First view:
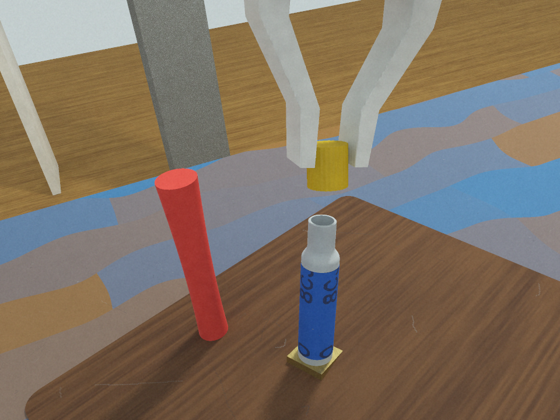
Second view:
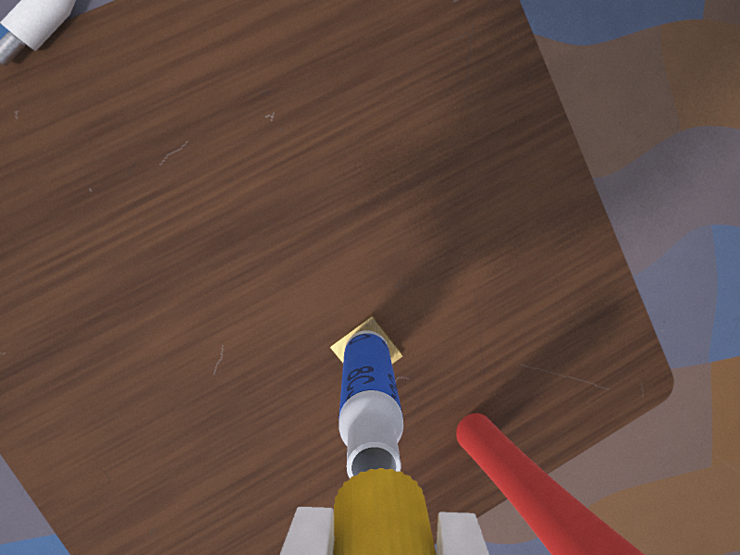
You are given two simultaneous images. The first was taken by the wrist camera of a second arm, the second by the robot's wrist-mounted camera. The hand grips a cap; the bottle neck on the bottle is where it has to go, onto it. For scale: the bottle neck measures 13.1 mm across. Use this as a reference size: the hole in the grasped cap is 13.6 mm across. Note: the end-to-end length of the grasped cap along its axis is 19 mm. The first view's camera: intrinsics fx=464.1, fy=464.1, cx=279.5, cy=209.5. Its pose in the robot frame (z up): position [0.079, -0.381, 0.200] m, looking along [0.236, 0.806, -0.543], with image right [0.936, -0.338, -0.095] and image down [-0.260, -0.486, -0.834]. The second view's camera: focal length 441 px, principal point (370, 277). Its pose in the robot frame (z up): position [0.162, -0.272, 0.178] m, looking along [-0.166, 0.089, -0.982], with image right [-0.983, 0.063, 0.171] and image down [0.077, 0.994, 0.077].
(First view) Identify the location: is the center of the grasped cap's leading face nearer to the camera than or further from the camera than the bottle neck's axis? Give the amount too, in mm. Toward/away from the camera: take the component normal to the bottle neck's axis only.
Nearer, 4.4 mm
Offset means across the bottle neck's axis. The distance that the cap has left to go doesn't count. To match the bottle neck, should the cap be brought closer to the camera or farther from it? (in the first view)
Farther
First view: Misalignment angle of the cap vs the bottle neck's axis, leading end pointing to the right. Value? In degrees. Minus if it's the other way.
+4.0
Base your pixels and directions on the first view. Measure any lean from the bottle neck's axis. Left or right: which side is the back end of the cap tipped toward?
Left
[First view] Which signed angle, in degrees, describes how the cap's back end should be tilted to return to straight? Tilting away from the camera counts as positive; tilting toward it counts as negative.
-6.9°
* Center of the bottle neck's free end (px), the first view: (322, 220)
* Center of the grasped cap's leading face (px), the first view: (327, 186)
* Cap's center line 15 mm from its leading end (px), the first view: (327, 152)
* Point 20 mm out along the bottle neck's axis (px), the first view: (324, 179)
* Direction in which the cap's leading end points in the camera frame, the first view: [0.04, 0.95, 0.30]
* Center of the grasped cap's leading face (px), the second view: (379, 504)
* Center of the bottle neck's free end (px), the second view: (373, 467)
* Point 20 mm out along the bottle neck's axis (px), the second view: (377, 529)
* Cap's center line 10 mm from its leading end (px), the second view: (383, 551)
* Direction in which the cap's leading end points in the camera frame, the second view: [-0.05, -0.32, 0.95]
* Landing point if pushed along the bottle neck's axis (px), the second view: (375, 450)
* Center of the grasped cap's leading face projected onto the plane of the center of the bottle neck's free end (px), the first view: (325, 224)
